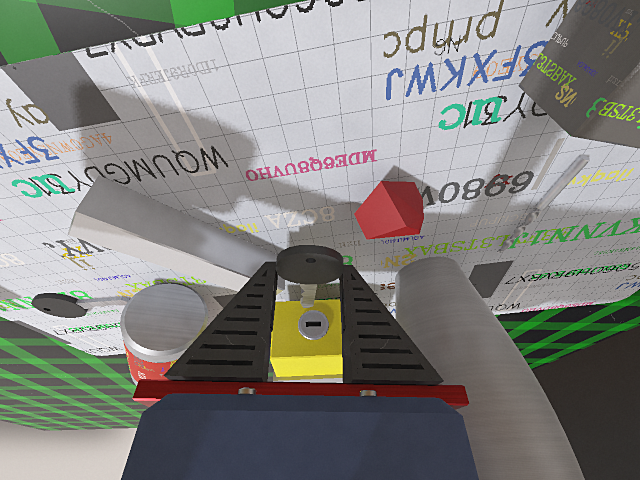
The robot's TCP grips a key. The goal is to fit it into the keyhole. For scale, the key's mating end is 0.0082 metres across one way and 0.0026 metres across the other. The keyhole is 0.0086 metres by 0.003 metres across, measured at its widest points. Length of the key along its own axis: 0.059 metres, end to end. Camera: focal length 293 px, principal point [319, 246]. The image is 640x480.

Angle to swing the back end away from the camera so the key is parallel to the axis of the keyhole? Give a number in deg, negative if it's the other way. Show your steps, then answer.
If it were straight, the key would be seen about 27° from end-on
It's seen about 20° from end-on
Its back end leans 27 - 20 = 7° towards the camera, so its tip points away from the camera
So: +7
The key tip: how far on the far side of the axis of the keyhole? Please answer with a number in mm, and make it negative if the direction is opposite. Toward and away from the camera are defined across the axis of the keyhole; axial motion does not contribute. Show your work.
Tip at [305, 305], keyhole at [313, 324]
Gap along the axis ≈ 11.0 mm
Pushed straight in, it lands at [306, 314]
Its miss has a component of 9.9 px away from the camera
Scale that way ≈ 1.66 px/mm
Offset = 9.9 / 1.66 = 6.0 mm
So: +6.0
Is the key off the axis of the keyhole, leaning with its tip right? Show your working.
Tip at [305, 305]
50 mm back along its center line: [310, 260]
If it were straight, that would be at [302, 248]
The difference has a component of 7.8 px right
At about 2.49 px/mm, that's 7.8 / 2.49 = 3.1 mm
Its back end leans asin(3.1 / 50) = 4° that way, so its tip points left
So: no
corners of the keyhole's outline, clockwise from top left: [305, 321], [320, 321], [321, 326], [305, 326]
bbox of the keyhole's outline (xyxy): [305, 321, 321, 326]
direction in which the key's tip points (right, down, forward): [-0.08, 0.52, 0.85]
